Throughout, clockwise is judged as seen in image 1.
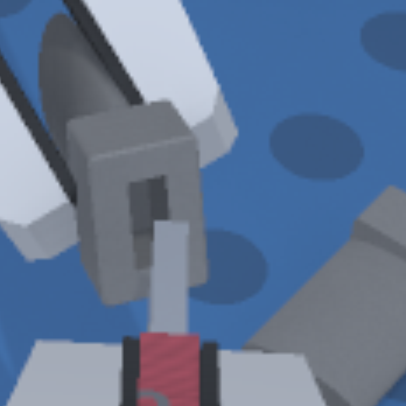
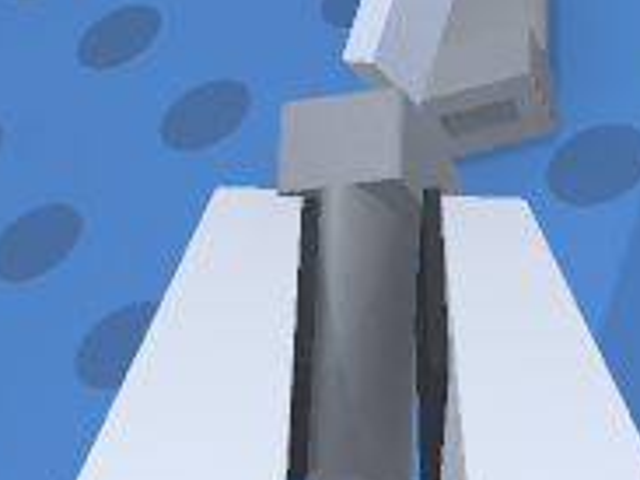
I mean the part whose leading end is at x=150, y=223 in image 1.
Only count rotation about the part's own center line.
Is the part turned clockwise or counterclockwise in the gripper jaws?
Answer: clockwise

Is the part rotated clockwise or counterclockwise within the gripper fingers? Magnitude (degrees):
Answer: clockwise, 21°

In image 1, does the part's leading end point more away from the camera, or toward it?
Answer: toward
